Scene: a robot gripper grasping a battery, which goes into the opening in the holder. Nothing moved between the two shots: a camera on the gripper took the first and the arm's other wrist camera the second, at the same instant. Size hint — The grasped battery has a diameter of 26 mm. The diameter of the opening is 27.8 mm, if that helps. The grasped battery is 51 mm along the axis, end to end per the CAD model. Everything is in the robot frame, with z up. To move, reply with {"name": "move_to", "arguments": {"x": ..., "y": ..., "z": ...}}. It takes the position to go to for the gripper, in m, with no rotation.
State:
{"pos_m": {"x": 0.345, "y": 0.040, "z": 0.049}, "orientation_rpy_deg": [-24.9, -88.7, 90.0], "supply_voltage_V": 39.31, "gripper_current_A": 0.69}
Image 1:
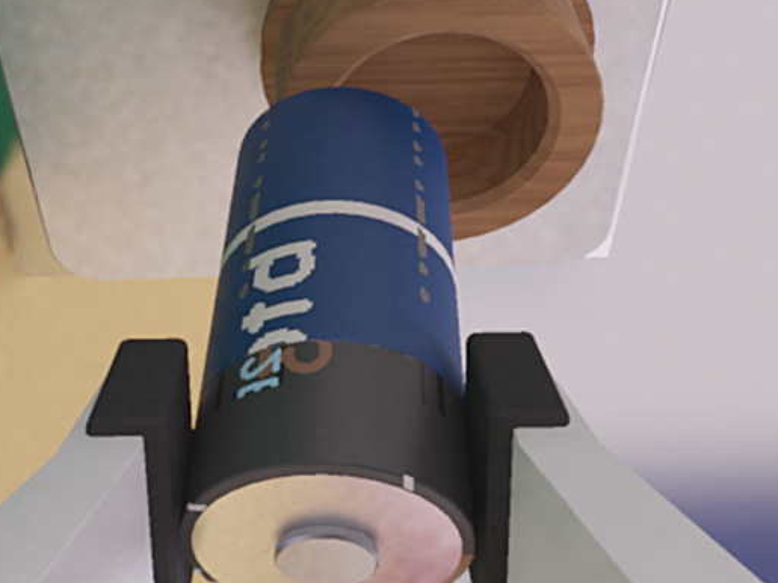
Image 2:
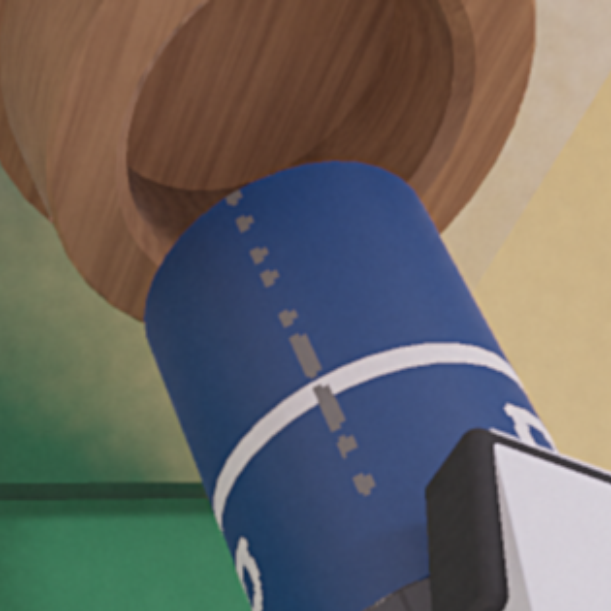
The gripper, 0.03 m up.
{"name": "move_to", "arguments": {"x": 0.345, "y": 0.040, "z": 0.079}}
